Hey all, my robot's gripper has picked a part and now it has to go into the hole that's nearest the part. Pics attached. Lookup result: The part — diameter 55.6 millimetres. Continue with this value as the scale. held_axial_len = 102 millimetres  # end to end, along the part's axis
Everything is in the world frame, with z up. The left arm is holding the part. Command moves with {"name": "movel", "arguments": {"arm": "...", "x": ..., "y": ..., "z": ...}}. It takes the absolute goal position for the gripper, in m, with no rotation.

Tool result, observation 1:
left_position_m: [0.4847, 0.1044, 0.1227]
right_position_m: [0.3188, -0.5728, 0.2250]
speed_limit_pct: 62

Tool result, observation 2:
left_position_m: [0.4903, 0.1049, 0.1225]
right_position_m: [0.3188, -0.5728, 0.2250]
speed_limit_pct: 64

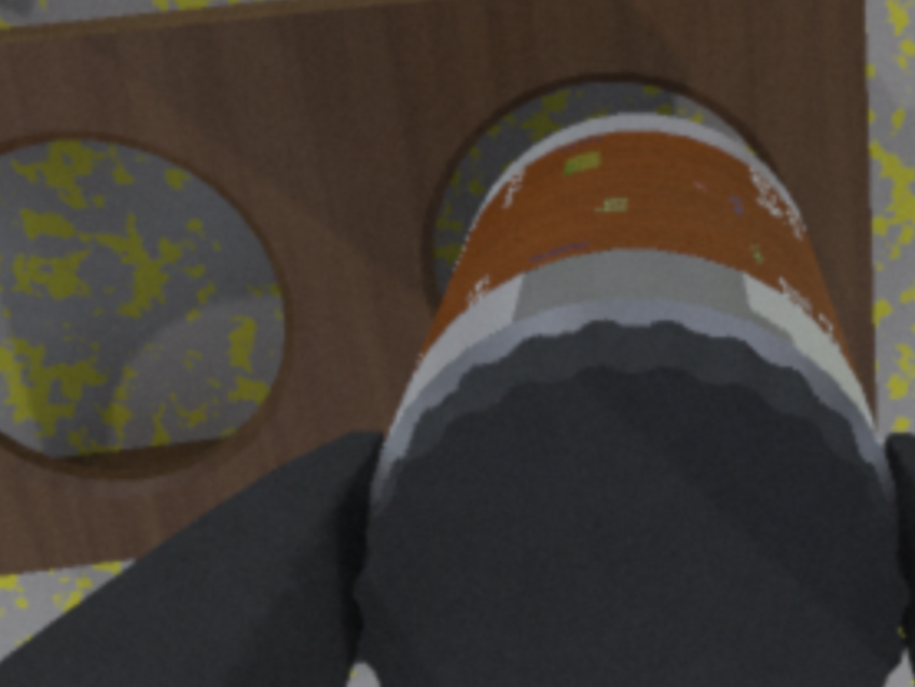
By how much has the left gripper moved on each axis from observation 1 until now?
[0.0056, 0.0005, -0.0002]
